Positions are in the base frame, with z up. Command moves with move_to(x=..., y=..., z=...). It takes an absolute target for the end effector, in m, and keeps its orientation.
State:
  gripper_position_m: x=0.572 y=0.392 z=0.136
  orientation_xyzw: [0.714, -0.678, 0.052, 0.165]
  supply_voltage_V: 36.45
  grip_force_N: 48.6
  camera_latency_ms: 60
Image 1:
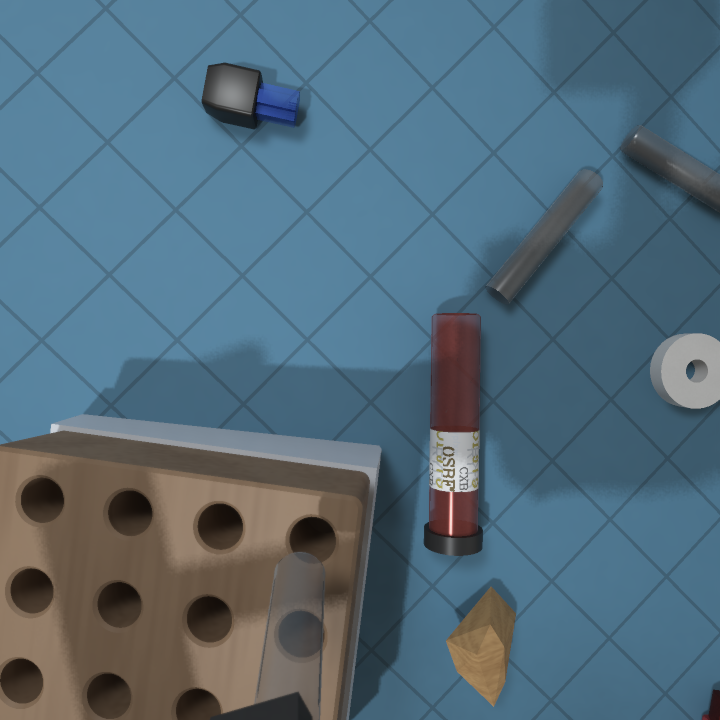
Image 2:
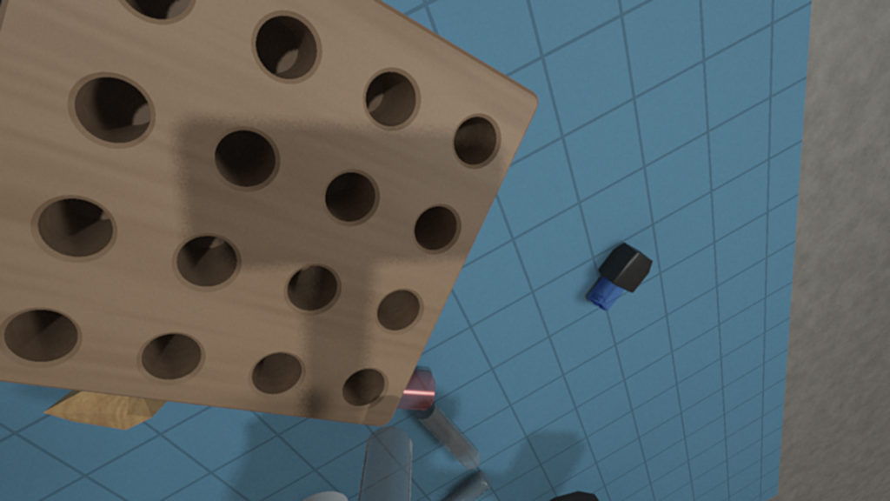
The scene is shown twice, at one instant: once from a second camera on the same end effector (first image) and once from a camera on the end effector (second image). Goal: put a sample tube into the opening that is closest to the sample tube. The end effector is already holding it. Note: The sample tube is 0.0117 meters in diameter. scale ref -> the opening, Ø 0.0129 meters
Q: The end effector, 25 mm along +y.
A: move_to(x=0.572, y=0.417, z=0.136)
